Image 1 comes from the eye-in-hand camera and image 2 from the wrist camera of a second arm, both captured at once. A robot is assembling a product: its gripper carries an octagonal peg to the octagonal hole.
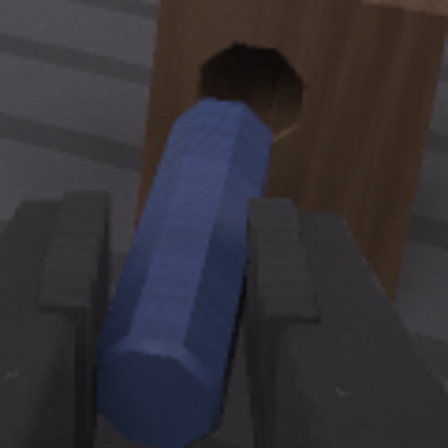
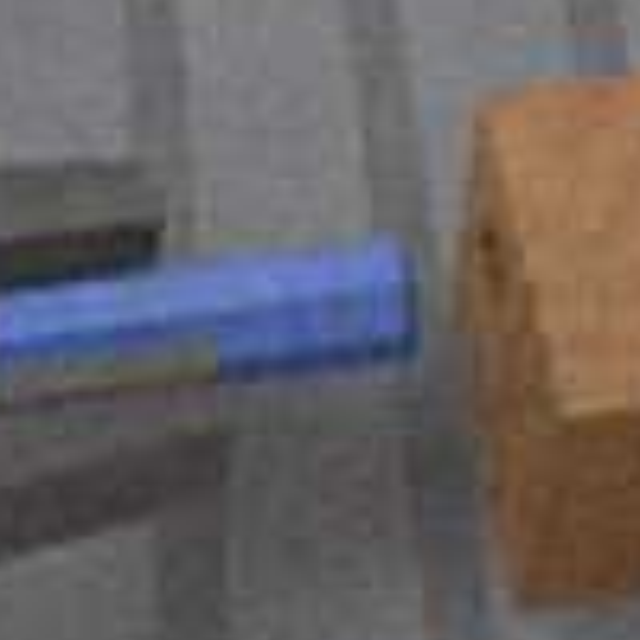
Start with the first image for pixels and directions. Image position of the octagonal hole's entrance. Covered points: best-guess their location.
(250, 94)
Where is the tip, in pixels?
(224, 139)
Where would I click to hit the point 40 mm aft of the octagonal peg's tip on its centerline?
(163, 363)
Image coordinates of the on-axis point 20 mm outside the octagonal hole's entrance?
(230, 172)
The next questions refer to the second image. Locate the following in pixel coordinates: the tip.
(409, 296)
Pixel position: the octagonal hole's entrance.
(492, 290)
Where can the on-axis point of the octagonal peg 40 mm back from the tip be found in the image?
(34, 351)
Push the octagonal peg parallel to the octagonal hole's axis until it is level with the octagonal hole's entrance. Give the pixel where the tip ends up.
(486, 287)
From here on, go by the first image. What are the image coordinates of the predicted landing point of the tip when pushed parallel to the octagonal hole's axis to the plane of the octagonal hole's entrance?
(232, 109)
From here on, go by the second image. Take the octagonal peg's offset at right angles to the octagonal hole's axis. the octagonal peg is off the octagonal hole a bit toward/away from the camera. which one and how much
away, 3.4 mm
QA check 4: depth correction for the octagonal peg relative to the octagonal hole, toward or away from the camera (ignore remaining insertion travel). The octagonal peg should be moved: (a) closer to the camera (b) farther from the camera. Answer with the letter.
a
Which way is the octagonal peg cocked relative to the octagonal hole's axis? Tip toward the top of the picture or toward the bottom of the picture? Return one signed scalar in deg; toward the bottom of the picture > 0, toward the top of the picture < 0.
-1.4
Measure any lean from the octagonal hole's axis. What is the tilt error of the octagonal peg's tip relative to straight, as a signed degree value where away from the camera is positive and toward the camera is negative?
-3.0°
